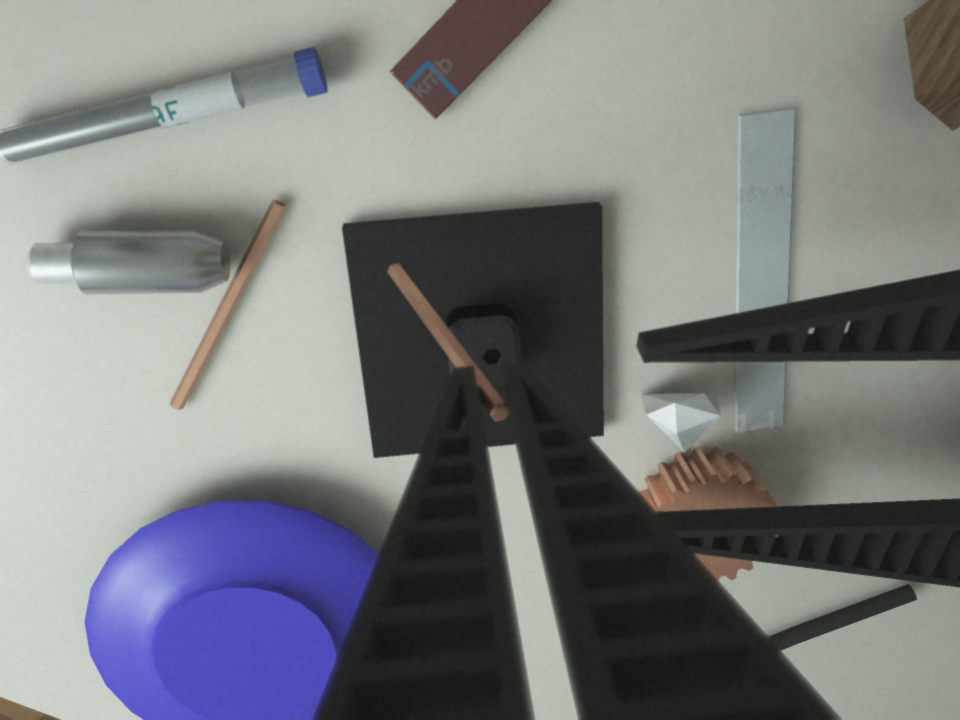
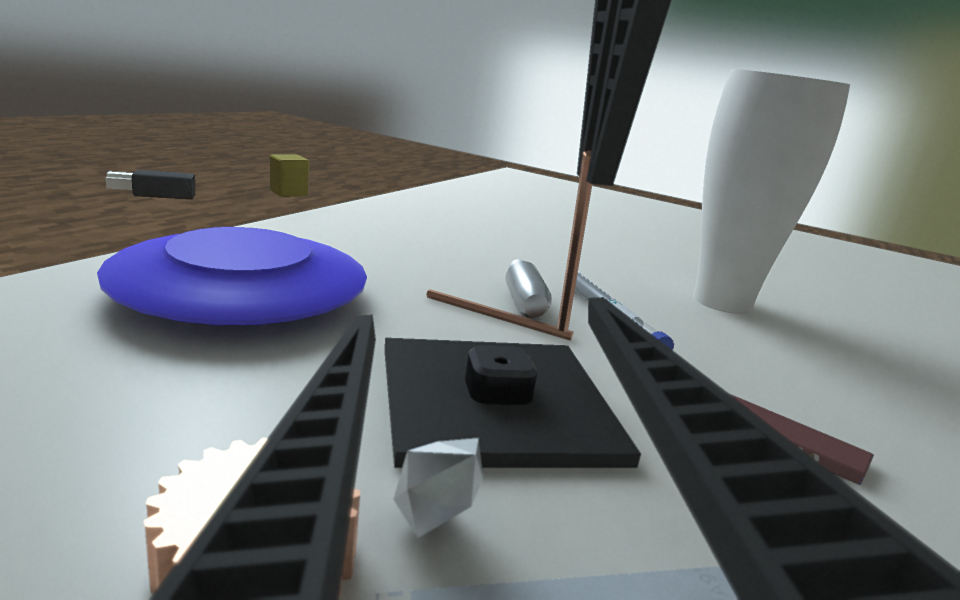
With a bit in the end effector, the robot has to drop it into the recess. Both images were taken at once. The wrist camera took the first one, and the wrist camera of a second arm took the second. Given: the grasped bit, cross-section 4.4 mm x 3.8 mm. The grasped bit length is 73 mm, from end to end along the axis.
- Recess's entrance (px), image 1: (492, 357)
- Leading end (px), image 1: (394, 270)
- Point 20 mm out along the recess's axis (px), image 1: (499, 386)
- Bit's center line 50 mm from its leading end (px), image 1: (460, 358)
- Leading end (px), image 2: (562, 328)
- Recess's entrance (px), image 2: (501, 360)
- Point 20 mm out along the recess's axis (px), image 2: (510, 305)
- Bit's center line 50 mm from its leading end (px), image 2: (580, 216)
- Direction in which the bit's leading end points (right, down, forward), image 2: [-0.03, 0.76, 0.65]
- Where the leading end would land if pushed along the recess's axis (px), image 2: (561, 332)
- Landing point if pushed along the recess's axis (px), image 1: (395, 268)
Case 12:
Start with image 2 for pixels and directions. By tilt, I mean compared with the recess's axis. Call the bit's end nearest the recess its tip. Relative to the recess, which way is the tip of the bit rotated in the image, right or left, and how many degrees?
Right, 2 degrees
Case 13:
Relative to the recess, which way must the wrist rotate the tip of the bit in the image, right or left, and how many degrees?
Left, 2 degrees
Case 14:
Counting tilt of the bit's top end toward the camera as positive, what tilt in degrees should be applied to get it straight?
-19°
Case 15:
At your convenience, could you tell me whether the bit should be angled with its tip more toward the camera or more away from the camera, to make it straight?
Toward
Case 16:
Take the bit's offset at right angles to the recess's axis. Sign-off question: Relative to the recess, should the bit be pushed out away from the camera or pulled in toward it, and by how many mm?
In toward the camera, 33 mm
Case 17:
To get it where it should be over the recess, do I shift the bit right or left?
left
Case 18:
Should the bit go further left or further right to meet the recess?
left
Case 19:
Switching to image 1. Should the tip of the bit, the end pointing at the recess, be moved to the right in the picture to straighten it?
Yes
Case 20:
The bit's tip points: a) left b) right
a
